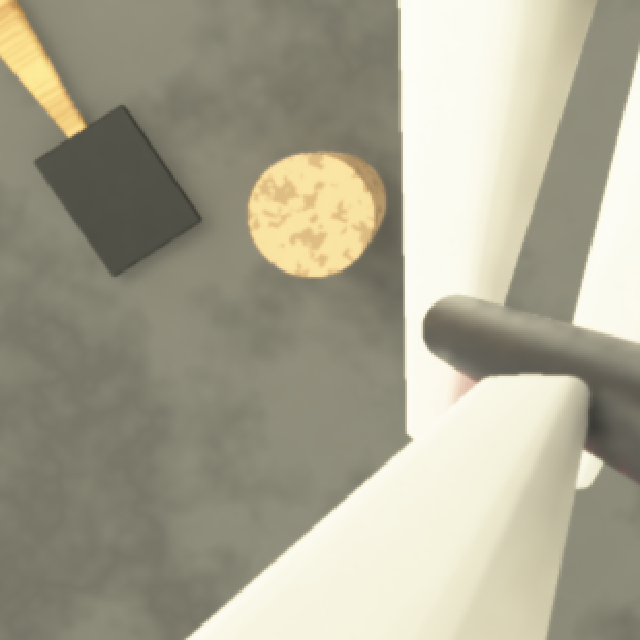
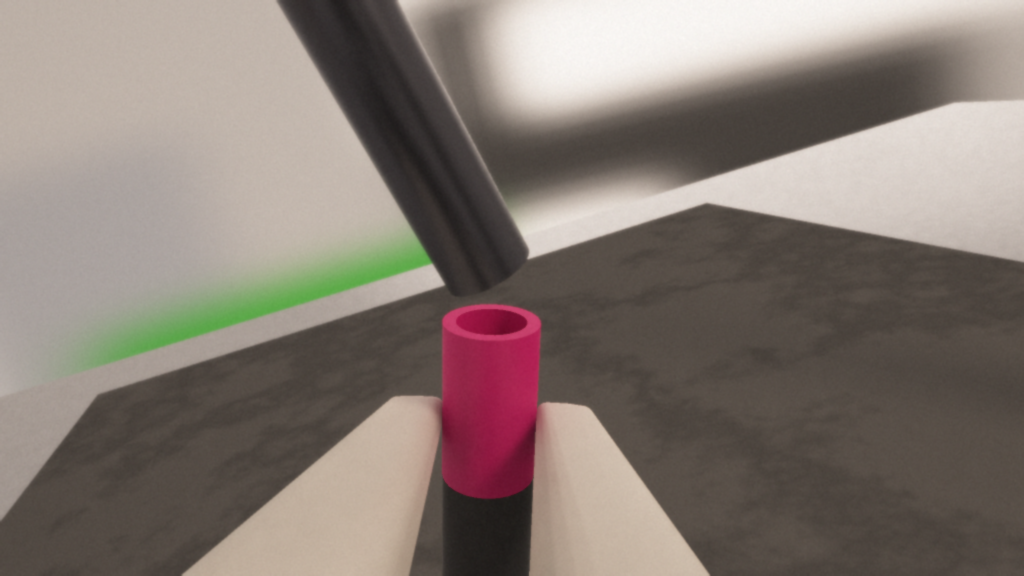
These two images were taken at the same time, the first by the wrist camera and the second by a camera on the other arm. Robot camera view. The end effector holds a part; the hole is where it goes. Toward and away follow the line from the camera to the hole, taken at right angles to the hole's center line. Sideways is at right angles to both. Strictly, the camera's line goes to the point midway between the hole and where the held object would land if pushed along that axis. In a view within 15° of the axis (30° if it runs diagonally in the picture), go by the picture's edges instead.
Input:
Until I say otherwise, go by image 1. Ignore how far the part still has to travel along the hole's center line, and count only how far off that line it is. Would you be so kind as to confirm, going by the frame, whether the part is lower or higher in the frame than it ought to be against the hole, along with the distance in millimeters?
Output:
Higher, 18 mm
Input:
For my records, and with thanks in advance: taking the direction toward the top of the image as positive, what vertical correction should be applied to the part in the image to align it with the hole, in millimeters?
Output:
-18 mm
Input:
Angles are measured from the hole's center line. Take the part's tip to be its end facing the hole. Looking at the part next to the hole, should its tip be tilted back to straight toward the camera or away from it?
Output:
Its tip should be tilted back toward the camera.
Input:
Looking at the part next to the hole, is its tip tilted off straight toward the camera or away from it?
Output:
Its tip is tilted off away from the camera.
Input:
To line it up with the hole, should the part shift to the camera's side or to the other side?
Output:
the other side
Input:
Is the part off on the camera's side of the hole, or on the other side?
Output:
the camera's side
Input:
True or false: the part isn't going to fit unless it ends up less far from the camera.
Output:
False
